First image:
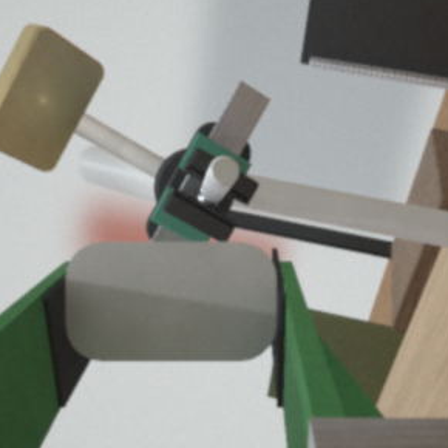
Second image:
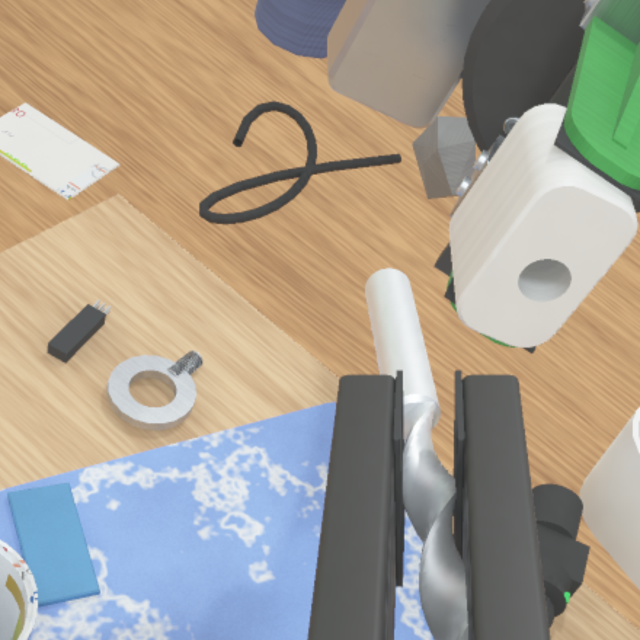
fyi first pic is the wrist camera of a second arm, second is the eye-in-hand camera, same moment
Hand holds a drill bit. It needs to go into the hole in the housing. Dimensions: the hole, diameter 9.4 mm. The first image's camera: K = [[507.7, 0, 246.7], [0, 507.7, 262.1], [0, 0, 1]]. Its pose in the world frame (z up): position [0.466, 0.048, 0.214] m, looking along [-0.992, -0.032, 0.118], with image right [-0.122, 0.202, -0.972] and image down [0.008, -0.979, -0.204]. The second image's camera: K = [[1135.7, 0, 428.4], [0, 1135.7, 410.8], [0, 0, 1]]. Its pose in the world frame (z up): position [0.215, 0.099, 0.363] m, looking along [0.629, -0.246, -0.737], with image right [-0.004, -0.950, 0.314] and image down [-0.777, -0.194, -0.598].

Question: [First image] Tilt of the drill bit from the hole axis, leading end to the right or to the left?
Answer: right

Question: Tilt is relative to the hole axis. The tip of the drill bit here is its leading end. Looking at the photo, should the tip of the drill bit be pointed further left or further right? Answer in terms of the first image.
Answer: It should be pointed further left.

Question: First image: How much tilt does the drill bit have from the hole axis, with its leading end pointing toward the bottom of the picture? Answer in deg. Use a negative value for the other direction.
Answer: -2

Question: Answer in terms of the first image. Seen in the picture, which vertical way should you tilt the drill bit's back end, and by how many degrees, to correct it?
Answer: Up, 2°

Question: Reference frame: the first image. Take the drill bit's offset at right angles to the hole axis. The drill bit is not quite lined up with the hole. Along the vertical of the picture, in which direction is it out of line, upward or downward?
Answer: Upward

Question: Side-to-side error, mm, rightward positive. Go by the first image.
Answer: 5.6 mm
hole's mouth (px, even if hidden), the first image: [196, 293]
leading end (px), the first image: [224, 170]
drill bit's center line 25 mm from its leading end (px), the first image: [215, 185]
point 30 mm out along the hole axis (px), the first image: [207, 283]
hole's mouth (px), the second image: [544, 280]
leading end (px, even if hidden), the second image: [387, 285]
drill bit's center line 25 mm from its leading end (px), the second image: [406, 376]
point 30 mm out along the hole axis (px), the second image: [566, 398]
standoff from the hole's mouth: 12.3 mm
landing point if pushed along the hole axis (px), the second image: [385, 241]
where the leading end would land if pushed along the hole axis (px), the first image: [221, 162]

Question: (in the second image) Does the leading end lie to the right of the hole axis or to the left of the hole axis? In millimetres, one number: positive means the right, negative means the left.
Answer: -26.3

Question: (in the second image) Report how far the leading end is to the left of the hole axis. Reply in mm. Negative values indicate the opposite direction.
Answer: +26.3

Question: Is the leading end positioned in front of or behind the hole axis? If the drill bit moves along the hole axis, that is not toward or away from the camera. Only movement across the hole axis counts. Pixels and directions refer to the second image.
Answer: in front

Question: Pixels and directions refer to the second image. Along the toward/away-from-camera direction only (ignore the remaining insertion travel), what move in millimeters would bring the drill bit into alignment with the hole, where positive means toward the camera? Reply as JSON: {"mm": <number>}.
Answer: {"mm": -12.4}
